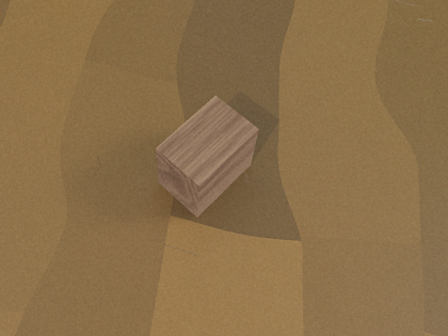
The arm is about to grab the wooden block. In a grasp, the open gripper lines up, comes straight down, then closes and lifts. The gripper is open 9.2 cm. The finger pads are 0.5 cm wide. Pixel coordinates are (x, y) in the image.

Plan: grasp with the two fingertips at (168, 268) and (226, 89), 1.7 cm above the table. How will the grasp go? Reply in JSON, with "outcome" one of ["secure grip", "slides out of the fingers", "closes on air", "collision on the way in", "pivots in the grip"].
{"outcome": "secure grip"}
